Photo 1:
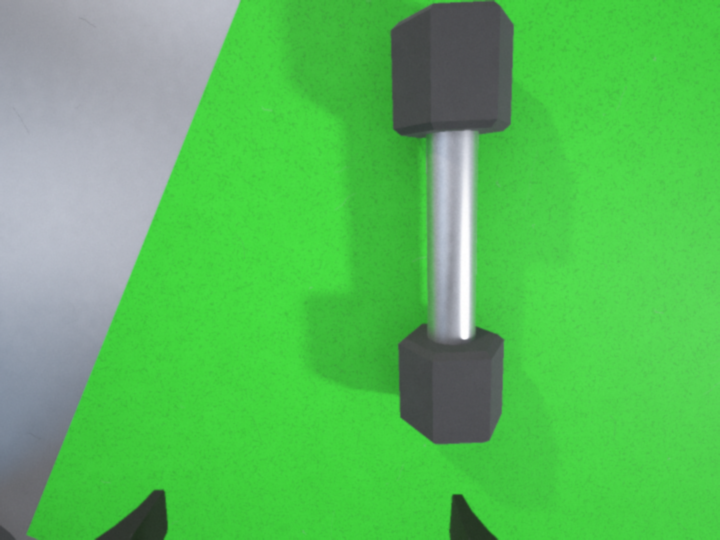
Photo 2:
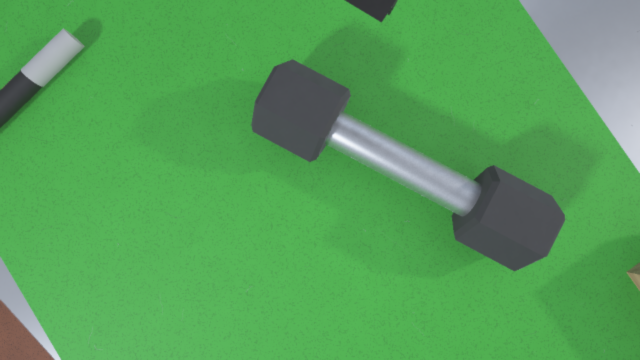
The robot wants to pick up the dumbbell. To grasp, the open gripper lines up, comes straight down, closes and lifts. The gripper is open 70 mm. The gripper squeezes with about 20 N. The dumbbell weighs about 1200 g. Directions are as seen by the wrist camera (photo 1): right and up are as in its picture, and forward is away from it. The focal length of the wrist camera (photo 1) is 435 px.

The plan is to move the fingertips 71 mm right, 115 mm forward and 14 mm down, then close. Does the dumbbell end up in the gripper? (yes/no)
no
